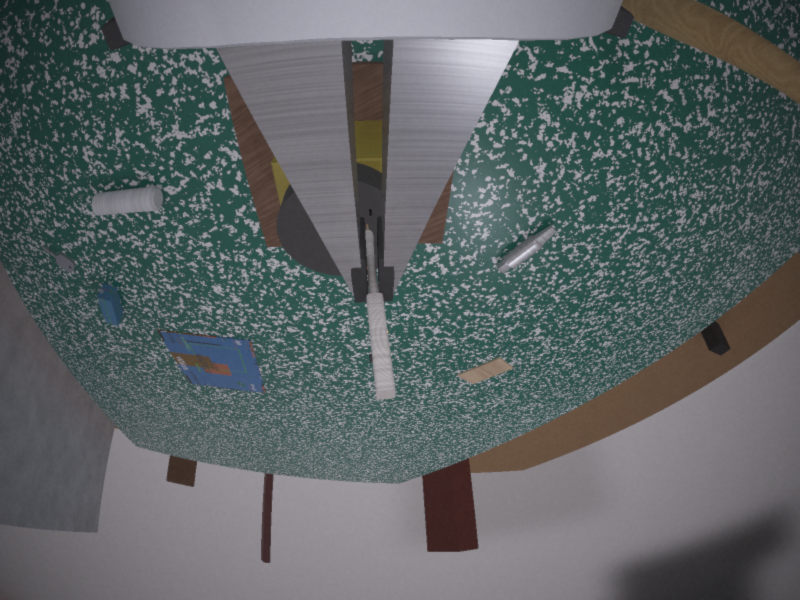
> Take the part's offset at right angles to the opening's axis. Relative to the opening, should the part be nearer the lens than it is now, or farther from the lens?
Nearer

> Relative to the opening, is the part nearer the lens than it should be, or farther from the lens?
Farther

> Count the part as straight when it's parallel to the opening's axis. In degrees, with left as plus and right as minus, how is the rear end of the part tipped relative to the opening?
-4.5°

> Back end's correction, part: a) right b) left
b

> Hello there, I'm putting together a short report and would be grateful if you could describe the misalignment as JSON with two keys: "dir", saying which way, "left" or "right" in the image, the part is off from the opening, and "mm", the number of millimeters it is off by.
{"dir": "left", "mm": 1.6}

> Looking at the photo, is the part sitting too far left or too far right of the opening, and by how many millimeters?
Too far left, 1.6 mm
